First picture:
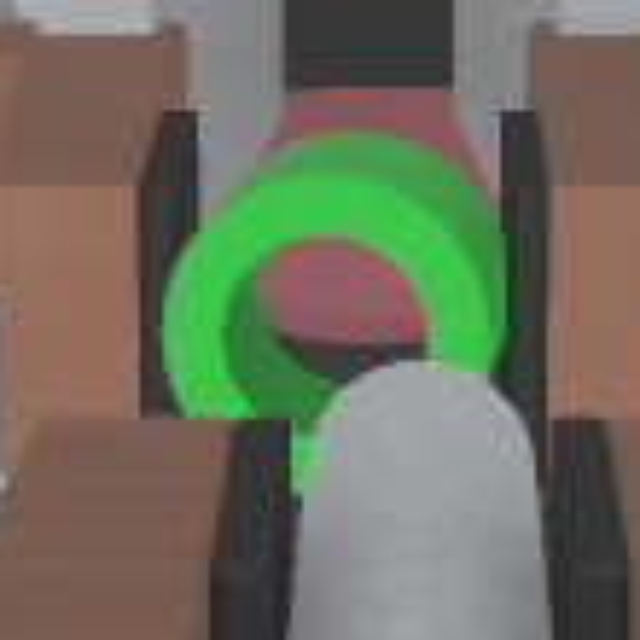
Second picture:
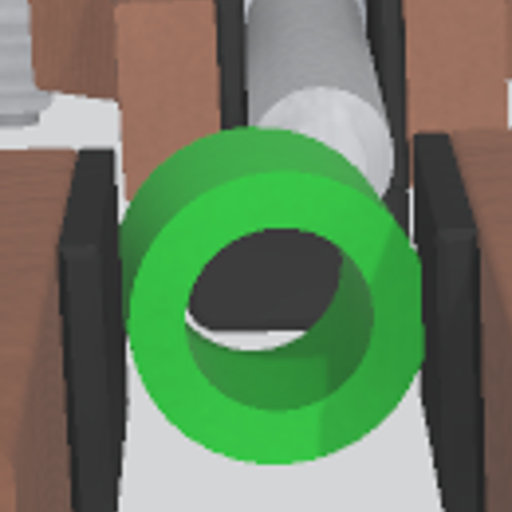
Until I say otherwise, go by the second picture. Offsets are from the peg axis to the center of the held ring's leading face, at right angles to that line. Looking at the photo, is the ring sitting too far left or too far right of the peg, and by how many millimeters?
Too far left, 4.9 mm
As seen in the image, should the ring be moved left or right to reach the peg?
Right
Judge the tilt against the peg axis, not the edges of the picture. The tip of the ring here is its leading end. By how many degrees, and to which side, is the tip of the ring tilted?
6° to the left
